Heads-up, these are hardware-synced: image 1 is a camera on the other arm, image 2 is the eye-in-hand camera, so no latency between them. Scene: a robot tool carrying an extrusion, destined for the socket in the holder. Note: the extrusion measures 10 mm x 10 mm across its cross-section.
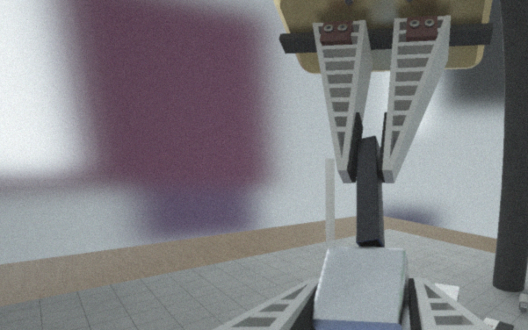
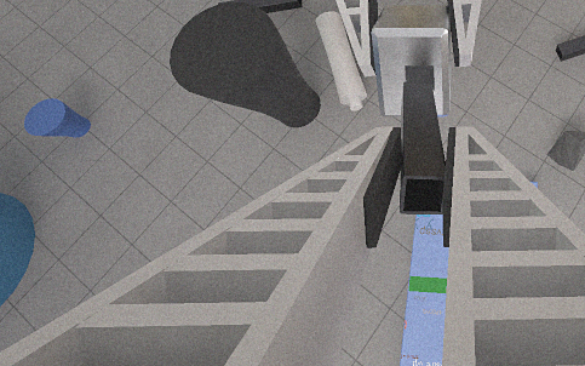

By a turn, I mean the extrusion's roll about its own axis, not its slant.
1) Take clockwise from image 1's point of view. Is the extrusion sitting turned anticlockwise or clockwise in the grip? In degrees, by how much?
anticlockwise, 8°
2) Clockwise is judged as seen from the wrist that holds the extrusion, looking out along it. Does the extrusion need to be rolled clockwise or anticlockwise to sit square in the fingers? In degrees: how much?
anticlockwise, 8°
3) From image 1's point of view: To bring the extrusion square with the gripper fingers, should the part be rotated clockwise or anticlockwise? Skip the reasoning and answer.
clockwise
